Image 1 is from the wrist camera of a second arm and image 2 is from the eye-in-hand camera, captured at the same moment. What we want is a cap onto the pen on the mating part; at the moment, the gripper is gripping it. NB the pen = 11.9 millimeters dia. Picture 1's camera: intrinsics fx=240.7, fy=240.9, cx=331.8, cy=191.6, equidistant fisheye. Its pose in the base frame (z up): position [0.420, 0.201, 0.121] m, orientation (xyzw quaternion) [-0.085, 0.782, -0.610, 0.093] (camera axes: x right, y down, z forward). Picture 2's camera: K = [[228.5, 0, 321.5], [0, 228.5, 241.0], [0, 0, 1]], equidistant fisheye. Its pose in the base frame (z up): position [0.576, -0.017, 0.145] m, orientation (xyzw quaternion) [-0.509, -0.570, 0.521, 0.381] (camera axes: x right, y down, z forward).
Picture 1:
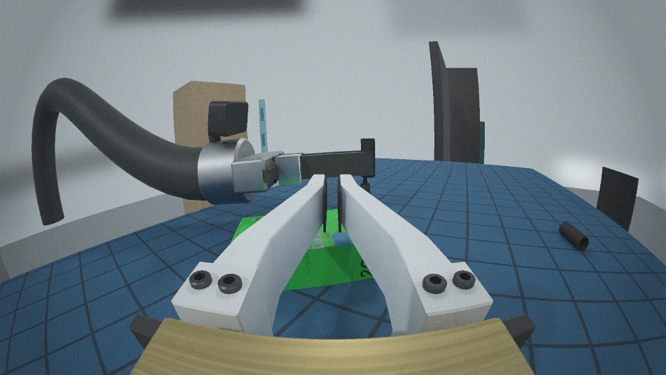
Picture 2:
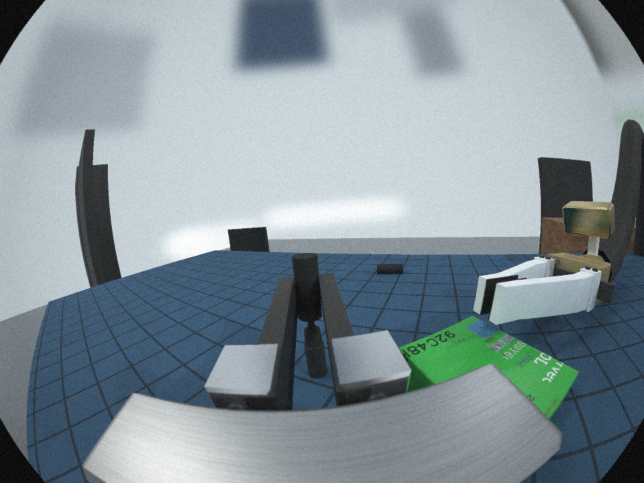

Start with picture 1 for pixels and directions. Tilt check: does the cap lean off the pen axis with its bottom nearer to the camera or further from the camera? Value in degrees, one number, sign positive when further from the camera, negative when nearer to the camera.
2
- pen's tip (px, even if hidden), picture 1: x=365, y=176
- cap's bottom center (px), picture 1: x=368, y=176
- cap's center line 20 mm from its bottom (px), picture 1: x=368, y=158
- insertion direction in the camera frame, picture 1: [0.04, 0.97, 0.24]
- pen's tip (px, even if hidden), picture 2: x=310, y=319
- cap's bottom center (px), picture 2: x=310, y=316
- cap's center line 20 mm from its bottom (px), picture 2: x=307, y=288
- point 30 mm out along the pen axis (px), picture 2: x=305, y=276
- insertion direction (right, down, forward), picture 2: [0.10, 0.98, 0.17]
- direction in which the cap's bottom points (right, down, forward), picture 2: [0.07, 0.98, 0.16]
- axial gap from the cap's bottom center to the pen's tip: 0.4 mm
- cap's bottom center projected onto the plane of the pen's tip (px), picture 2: x=310, y=317
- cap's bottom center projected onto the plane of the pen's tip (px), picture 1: x=368, y=176

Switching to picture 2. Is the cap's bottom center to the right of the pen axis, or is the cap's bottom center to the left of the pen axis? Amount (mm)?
0.0 mm
